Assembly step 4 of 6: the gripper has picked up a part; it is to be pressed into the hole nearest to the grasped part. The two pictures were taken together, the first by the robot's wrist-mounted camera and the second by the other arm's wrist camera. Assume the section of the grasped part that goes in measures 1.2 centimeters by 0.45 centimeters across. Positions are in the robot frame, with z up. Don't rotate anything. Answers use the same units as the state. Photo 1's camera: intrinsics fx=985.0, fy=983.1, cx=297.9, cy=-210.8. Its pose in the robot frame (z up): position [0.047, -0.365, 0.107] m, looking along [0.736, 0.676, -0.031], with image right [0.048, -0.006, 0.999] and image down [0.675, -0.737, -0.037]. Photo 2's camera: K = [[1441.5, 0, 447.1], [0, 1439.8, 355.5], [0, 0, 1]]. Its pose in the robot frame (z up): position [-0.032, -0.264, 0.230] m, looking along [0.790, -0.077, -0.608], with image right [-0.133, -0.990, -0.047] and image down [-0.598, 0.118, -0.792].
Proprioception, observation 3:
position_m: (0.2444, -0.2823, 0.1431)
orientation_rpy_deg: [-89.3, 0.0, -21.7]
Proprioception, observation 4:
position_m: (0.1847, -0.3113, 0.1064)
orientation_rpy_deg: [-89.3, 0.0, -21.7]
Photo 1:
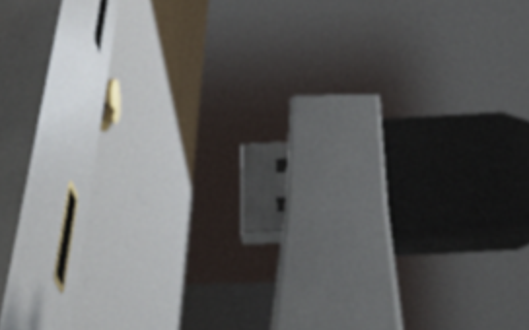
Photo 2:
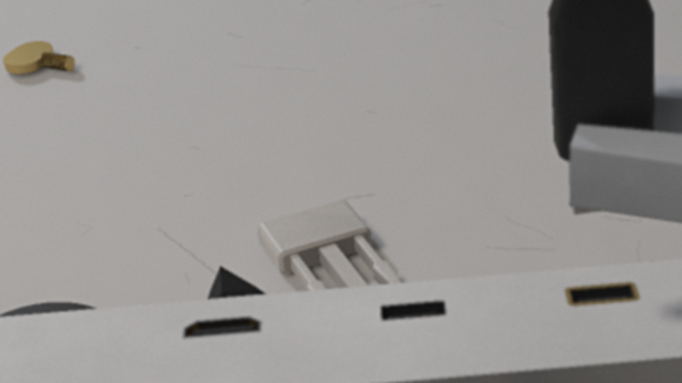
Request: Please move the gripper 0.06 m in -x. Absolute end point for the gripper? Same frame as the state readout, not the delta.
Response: (0.1247, -0.3113, 0.1064)

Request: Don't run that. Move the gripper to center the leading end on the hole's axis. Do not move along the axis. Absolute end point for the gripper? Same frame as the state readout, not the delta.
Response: (0.1937, -0.3133, 0.1064)

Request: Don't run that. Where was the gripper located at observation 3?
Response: (0.2444, -0.2823, 0.1431)
